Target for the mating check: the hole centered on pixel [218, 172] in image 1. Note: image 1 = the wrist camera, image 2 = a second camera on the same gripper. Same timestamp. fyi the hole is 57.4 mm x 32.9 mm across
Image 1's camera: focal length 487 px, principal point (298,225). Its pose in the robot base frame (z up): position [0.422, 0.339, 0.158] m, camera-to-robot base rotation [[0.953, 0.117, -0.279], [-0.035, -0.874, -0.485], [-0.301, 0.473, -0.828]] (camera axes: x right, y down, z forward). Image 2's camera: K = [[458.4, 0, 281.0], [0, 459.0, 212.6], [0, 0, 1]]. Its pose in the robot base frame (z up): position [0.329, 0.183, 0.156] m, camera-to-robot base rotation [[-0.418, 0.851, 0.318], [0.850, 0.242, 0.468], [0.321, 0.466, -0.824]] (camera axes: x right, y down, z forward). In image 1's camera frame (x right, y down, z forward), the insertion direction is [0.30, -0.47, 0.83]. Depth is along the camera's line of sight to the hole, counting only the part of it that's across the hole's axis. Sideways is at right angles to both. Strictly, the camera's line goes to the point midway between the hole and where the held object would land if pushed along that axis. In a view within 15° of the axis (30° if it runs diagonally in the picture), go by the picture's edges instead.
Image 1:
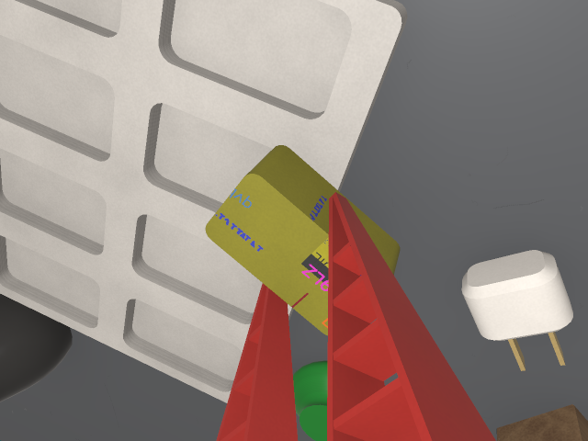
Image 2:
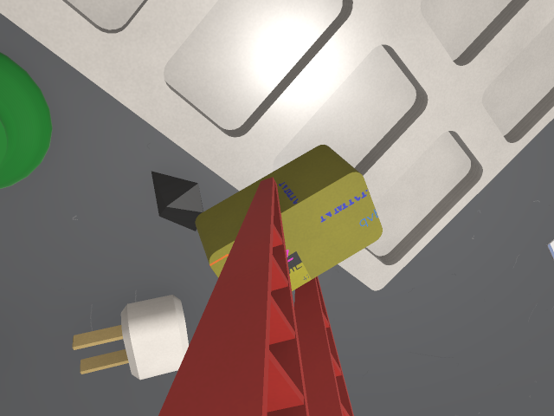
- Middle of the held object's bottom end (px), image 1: (316,222)
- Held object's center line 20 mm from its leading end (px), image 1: (298,253)
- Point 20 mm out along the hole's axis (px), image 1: (191,196)
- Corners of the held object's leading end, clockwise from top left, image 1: (280,139), (405,249), (348,296), (233,198)
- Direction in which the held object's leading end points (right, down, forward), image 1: [0.30, -0.47, 0.83]
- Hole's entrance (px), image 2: (352,133)
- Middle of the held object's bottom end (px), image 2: (276,210)
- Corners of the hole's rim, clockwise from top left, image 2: (384,36), (433,101), (325,215), (266,167)
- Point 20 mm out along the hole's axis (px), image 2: (380,154)
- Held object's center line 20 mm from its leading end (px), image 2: (296,239)
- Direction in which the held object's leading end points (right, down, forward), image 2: [-0.32, -0.47, 0.82]
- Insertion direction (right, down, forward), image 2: [-0.32, -0.47, 0.82]
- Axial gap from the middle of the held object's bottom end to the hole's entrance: 1.5 mm
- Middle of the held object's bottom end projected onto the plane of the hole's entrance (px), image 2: (275,208)
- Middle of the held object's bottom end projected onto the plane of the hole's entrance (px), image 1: (317,220)

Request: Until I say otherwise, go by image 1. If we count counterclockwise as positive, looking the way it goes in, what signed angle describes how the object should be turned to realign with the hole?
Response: 20°

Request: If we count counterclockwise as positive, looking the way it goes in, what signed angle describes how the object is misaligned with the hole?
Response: -20°

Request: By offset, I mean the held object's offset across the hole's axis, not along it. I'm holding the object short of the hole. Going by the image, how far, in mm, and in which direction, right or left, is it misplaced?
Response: 36.8 mm, right

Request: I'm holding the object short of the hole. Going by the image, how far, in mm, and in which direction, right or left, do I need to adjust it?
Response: 36.8 mm, left

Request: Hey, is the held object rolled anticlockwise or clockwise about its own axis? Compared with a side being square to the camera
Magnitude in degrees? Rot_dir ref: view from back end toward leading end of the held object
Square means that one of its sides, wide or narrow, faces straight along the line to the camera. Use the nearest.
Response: Clockwise, 12°

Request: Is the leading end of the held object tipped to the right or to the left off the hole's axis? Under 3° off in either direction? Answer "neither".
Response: neither

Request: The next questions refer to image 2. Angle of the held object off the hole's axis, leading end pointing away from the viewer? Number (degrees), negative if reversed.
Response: 0
